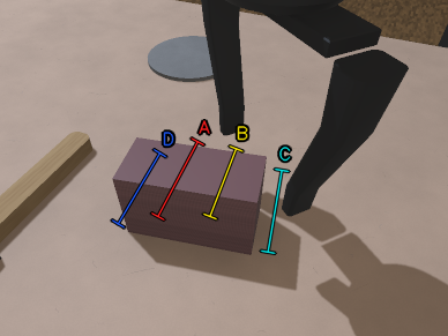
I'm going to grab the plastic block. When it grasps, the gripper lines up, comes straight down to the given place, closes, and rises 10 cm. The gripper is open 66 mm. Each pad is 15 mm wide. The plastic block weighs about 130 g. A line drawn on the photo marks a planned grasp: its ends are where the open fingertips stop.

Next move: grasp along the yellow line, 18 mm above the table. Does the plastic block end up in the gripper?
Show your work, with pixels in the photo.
Open fingertips: (210, 216) and (236, 148)
Way in: a finger hits the plastic block at (221, 185).
Answer: No
